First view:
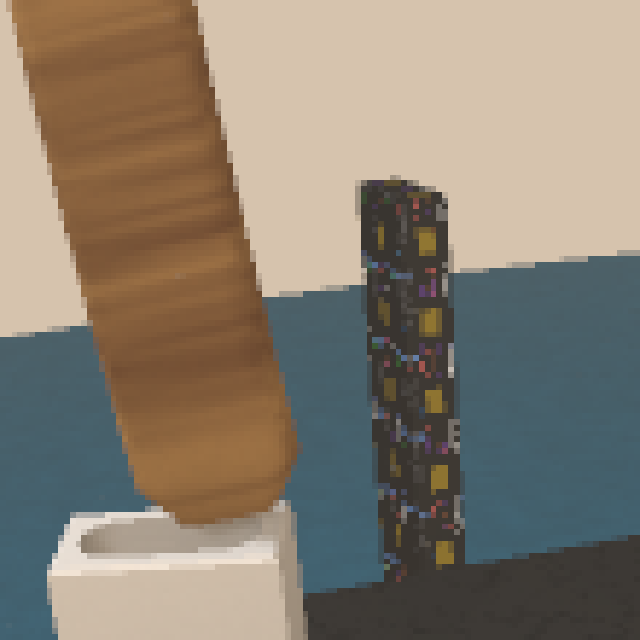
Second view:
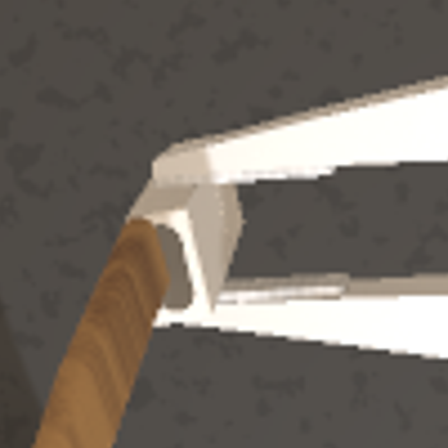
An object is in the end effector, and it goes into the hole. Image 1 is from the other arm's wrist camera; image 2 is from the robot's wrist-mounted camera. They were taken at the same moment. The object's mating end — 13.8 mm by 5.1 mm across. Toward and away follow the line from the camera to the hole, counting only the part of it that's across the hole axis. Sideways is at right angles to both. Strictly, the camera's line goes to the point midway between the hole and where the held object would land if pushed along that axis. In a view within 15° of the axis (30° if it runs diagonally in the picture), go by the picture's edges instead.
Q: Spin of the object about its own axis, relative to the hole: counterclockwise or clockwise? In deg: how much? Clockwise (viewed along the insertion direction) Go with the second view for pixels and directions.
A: 1° counterclockwise
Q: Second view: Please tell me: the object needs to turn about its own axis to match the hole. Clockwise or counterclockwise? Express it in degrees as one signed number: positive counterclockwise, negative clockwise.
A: -1
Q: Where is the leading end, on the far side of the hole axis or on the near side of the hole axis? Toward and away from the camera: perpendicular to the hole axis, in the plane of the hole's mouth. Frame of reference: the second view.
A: near side
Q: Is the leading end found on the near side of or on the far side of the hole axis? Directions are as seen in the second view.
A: near side
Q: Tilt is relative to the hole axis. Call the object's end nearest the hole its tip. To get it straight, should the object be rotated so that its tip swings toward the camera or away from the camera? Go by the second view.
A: Away from the camera
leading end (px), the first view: [229, 512]
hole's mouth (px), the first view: [170, 534]
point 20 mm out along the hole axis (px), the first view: [138, 302]
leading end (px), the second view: [150, 244]
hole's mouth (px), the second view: [168, 268]
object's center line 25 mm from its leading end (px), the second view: [122, 315]
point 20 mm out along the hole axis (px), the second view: [150, 307]
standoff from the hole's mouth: 1 mm
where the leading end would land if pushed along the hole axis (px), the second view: [151, 243]
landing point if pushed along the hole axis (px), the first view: [230, 521]
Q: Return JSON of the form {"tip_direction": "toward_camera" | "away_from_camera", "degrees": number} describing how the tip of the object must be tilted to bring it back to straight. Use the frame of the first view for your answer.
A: {"tip_direction": "away_from_camera", "degrees": 5}
